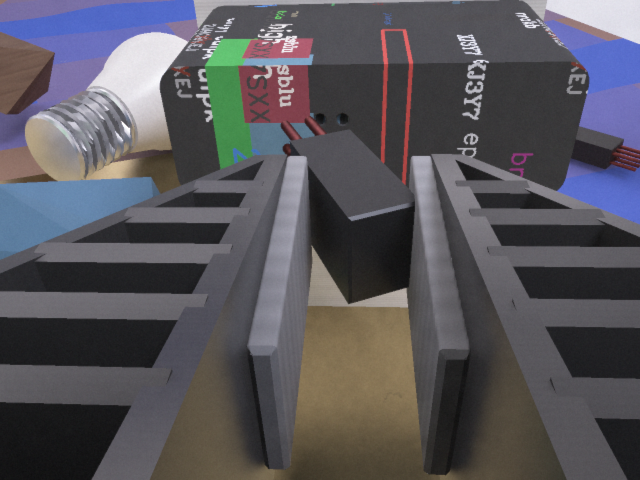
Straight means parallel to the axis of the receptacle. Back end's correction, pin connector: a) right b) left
b

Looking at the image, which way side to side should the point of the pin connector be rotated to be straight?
Right

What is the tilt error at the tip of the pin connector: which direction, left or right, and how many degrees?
Left, 23°

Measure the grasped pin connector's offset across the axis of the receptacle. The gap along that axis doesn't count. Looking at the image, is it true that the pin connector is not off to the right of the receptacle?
Yes

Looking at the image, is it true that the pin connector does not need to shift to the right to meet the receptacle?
No

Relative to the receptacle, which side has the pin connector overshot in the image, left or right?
Left

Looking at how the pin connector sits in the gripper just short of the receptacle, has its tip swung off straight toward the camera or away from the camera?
Its tip has swung 4° away from the camera.

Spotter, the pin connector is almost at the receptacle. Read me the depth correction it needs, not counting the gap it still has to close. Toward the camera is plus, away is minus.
-2.5 mm

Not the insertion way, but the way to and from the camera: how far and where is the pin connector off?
2.5 mm too close to the camera

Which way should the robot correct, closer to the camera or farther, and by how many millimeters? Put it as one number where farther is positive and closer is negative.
+2.5 mm
